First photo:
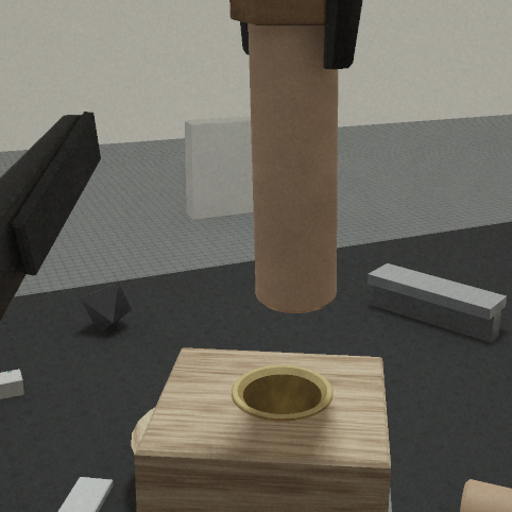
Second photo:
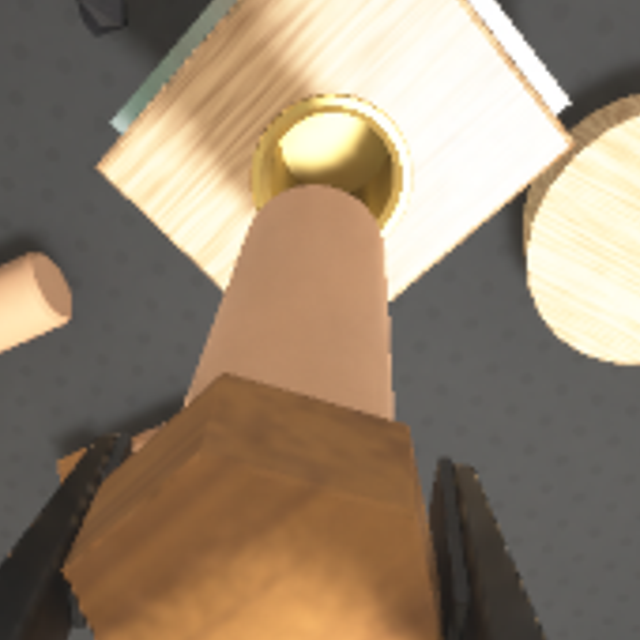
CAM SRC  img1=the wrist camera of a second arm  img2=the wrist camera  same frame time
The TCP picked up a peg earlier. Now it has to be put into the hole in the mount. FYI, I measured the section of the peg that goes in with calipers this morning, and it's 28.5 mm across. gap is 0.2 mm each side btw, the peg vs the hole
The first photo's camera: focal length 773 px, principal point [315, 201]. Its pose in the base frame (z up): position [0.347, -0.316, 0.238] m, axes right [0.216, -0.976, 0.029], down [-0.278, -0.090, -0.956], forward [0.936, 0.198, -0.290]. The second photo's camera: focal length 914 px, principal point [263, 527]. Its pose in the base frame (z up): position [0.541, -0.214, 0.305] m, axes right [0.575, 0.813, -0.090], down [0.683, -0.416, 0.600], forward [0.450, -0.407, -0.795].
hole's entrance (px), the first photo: [282, 389]
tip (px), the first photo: [296, 297]
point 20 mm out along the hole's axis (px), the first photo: [283, 340]
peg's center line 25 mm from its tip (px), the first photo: [295, 231]
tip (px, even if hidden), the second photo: [313, 255]
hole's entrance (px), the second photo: [330, 182]
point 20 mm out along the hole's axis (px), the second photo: [327, 210]
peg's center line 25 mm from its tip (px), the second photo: [307, 300]
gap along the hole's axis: 36 mm
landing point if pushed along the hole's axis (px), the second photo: [321, 199]
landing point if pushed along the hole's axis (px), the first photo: [294, 388]

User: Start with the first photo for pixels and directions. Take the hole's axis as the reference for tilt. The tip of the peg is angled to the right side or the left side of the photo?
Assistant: It is angled to the right side.

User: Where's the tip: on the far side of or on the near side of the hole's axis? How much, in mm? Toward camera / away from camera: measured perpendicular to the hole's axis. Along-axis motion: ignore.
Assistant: 1 mm to the far side

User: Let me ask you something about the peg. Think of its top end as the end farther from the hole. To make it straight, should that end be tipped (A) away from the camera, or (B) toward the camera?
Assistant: A

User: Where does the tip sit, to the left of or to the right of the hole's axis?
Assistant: right

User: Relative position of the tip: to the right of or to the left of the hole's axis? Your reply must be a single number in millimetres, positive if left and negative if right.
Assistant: -4
